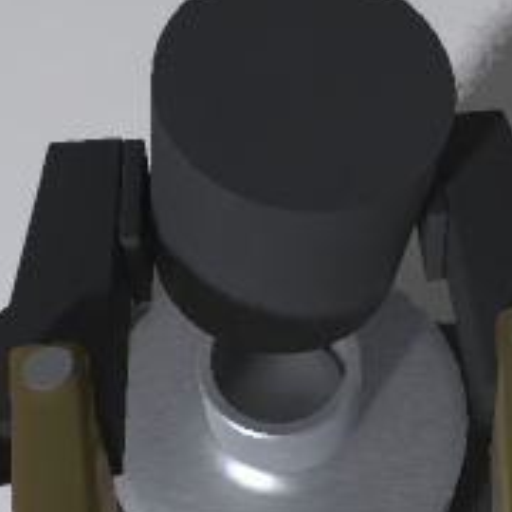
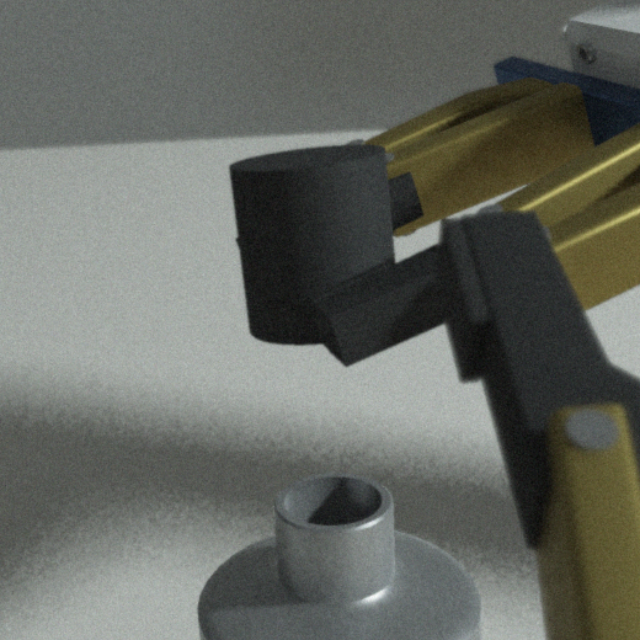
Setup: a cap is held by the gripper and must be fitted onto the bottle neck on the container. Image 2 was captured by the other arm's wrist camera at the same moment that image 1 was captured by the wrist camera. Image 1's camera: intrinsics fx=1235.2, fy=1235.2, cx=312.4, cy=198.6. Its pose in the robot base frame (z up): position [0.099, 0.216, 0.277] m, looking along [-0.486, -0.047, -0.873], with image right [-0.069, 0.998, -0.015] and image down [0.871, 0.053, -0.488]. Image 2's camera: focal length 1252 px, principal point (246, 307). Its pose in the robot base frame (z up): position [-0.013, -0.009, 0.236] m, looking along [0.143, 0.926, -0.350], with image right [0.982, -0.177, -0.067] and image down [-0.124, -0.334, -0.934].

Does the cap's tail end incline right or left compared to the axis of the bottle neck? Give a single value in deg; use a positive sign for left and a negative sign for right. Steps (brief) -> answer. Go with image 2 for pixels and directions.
Leading end at (324, 324)
30 mm back along its center line: (307, 166)
If it were straight, that would be at (317, 169)
The difference has a component of 9.6 px left
At about 5.52 px/mm, that's 9.6 / 5.52 = 1.7 mm
Its tail end leans asin(1.7 / 30) = 3° that way, so its leading end points right
Final answer: +3
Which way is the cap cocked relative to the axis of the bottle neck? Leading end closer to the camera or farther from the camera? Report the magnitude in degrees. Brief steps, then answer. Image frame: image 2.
If it were straight, the cap would be seen about 69° from end-on
It's seen about 75° from end-on
Its tail end leans 75 - 69 = 6° farther from the camera, so its leading end points closer to the camera
Final answer: Closer, 6 degrees
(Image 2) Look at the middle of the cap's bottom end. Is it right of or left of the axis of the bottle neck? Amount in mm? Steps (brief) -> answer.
Leading end at (324, 324), bottle neck at (333, 500)
Gap along the axis ≈ 37.0 mm
Pushed straight on, it lands at (333, 497)
Its miss has a component of 0.4 px right
Scale that way ≈ 5.05 px/mm
Offset = 0.4 / 5.05 = 0.1 mm
Final answer: Right, 0.1 mm
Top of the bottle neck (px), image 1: (278, 357)
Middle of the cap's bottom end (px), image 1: (276, 240)
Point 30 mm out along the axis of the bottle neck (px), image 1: (268, 264)
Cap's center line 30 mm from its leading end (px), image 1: (303, 89)
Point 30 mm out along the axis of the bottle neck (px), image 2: (326, 360)
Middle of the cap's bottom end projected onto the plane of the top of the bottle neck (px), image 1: (287, 360)
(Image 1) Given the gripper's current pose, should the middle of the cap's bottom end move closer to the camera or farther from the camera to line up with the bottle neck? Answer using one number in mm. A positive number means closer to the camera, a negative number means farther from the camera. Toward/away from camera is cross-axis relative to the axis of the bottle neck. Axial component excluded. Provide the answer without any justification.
-0.6
